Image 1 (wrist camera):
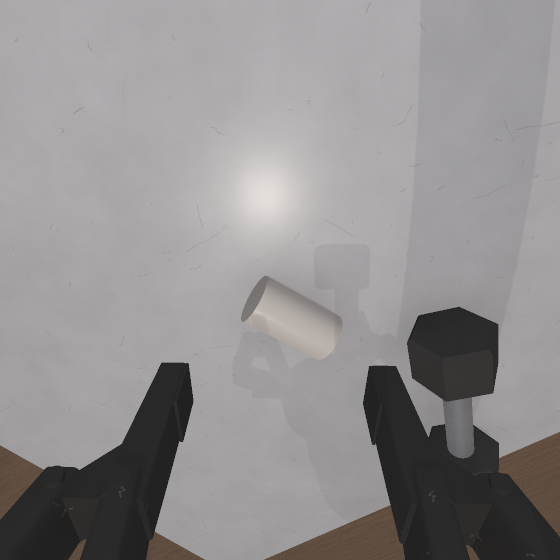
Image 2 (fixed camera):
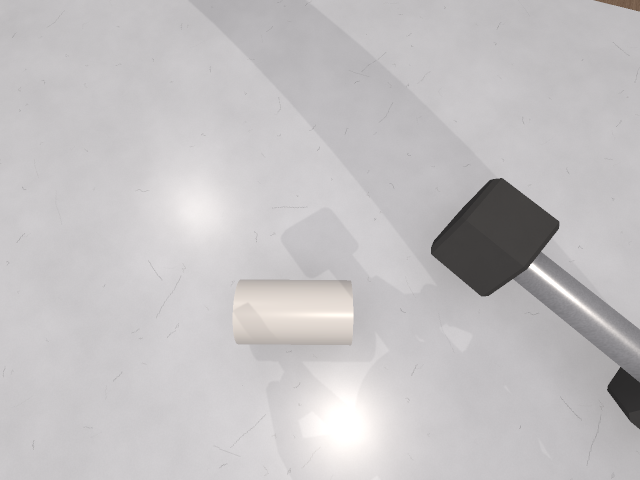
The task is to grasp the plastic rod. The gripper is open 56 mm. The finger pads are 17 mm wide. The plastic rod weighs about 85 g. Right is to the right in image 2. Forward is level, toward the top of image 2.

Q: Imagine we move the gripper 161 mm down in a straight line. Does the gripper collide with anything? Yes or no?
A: No
